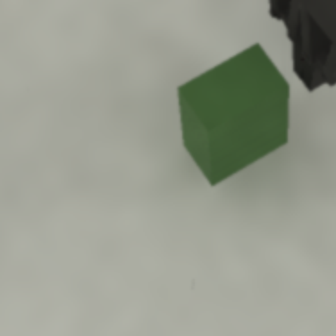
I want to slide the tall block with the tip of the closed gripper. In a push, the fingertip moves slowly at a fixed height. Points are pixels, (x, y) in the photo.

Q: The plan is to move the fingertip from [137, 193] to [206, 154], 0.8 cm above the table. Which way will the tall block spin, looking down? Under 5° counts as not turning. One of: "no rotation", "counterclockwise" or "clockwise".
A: no rotation
